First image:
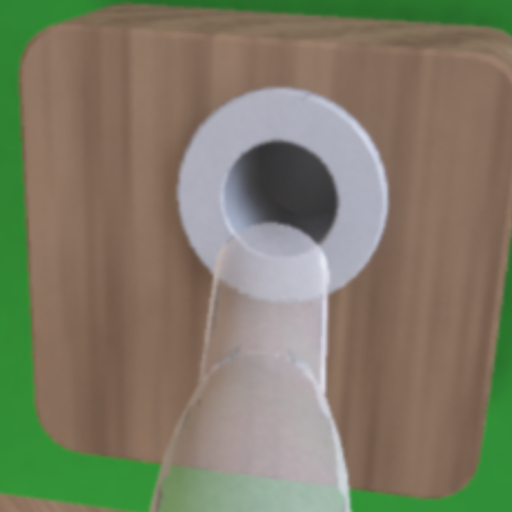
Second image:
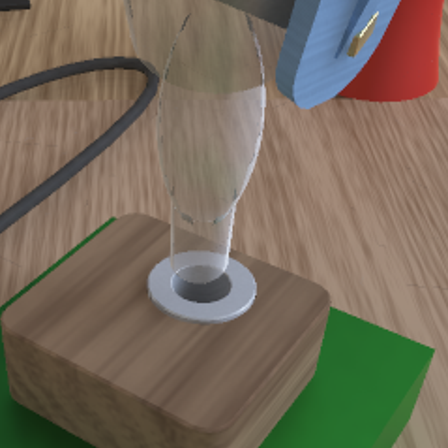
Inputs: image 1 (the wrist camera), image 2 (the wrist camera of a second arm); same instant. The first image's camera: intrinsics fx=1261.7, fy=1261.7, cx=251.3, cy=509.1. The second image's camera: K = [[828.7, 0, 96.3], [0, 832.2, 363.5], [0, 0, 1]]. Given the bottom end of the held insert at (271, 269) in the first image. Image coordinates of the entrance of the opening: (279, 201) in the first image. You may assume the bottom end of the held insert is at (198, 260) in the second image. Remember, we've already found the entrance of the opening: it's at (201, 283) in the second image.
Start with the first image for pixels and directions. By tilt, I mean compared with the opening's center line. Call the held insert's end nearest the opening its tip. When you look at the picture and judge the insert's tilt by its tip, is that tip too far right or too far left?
The tip is too far left.

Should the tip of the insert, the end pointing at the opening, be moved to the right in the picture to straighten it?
Yes

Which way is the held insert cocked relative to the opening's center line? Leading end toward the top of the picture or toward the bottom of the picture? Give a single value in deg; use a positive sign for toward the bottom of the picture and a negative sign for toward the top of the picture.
-18

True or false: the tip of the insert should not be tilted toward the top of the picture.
True

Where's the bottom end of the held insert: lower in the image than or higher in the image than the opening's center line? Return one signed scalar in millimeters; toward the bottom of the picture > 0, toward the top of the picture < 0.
5

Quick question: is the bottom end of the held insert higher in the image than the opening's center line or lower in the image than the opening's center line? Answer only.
Lower
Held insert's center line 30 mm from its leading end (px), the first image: (257, 443)
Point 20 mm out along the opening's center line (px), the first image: (242, 245)
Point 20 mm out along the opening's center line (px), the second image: (207, 212)
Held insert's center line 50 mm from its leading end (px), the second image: (211, 101)
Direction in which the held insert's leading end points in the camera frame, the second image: [0.07, 0.43, 0.90]
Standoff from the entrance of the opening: 11 mm
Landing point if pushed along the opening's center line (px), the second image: (195, 297)
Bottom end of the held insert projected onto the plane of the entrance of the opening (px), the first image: (289, 244)

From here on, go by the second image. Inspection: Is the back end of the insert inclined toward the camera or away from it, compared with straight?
The back end is inclined 20° toward the camera.
